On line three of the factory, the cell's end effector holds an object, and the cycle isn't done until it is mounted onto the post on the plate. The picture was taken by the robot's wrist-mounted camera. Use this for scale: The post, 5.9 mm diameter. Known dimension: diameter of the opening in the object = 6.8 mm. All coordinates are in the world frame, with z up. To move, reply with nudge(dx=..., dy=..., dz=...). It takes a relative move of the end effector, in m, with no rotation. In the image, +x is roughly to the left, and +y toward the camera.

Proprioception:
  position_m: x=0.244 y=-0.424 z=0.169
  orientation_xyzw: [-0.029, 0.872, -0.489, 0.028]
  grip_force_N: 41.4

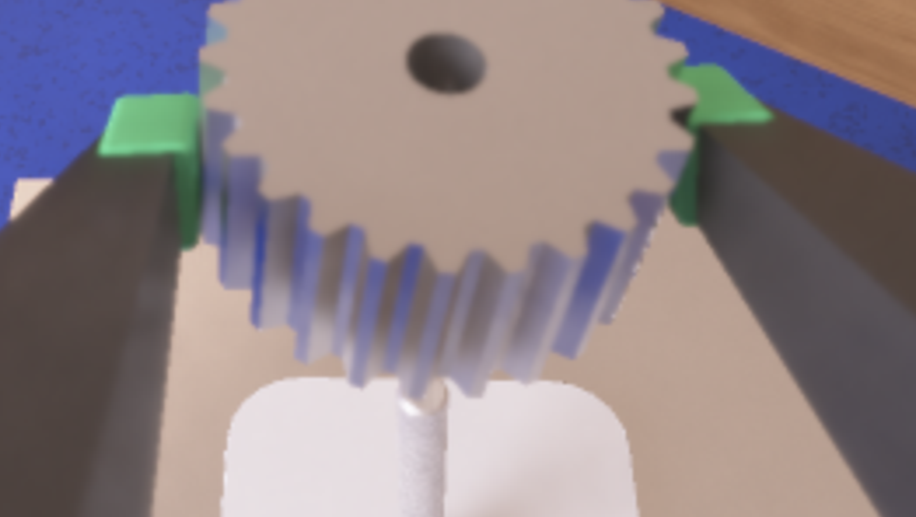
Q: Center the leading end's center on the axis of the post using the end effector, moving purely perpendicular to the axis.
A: nudge(dx=-0.001, dy=-0.004, dz=0.000)
